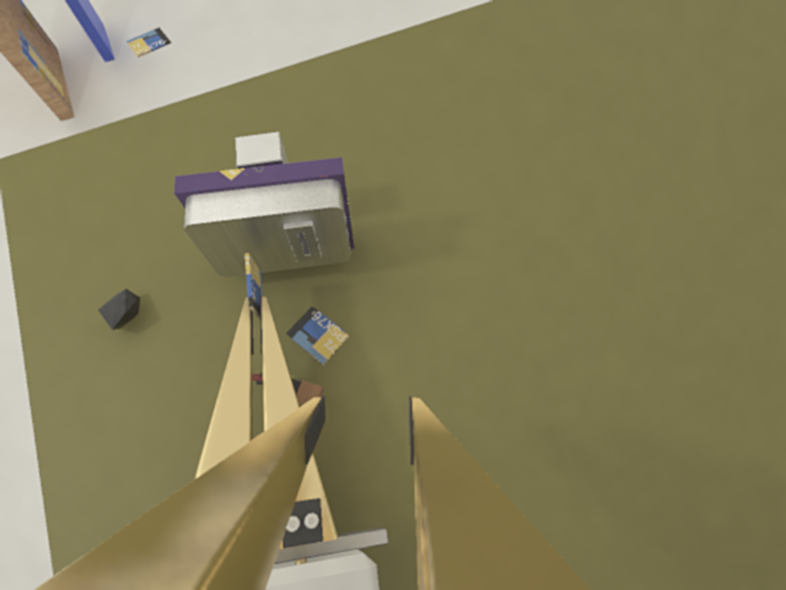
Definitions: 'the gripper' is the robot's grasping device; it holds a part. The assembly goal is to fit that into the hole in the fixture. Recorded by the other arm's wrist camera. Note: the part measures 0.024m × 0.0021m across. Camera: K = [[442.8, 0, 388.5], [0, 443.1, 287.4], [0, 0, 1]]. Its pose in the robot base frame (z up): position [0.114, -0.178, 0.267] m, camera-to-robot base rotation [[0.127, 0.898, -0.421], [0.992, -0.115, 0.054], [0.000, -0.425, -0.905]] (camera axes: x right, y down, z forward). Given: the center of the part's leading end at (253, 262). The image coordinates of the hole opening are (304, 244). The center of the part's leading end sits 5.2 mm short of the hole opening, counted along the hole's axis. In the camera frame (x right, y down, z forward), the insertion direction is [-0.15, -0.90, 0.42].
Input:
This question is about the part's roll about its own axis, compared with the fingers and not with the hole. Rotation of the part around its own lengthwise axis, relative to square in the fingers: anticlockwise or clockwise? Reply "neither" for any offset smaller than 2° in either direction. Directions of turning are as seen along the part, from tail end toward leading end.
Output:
anticlockwise
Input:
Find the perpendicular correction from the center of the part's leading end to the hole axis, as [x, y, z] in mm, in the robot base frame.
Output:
[-0.6, 30.4, 4.5]
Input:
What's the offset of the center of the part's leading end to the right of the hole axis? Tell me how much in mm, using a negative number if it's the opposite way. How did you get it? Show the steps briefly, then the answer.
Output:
Leading end at (253, 262), hole at (304, 244)
Gap along the axis ≈ 5.2 mm
Pushed straight in, it lands at (253, 255)
Its miss has a component of 51.7 px to the left
Scale that way ≈ 1.78 px/mm
Offset = 51.7 / 1.78 = 29.0 mm
=> -29.0
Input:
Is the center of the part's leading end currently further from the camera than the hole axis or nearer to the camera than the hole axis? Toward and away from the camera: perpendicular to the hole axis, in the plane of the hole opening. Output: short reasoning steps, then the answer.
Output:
Leading end at (253, 262), hole at (304, 244)
Gap along the axis ≈ 5.2 mm
Pushed straight in, it lands at (253, 255)
Its miss has a component of 9.4 px further from the camera
Scale that way ≈ 0.9 px/mm
Offset = 9.4 / 0.9 = 10.4 mm
=> further
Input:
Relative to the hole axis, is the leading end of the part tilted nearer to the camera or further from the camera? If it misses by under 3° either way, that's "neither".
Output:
neither
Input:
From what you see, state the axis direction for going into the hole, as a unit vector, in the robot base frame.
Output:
[-1.00, -0.02, 0.00]
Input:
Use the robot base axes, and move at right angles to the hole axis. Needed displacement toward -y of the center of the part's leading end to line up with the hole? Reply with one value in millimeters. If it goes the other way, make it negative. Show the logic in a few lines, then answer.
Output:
Move to the right ≈ 28.9 mm, along [-0.02, 0.98, -0.20]
Move further from the camera ≈ -10.4 mm, along [0.00, -0.20, -0.98]
y: 28.9 × 0.98 + -10.4 × -0.2 = 30.4 mm
=> -30.4
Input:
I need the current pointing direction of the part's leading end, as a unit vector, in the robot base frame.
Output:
[-1.00, -0.06, 0.03]
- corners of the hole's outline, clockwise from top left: (297, 233), (302, 232), (310, 254), (305, 255)
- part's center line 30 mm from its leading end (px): (257, 311)
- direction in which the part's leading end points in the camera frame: [-0.19, -0.90, 0.39]
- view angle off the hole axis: 58°
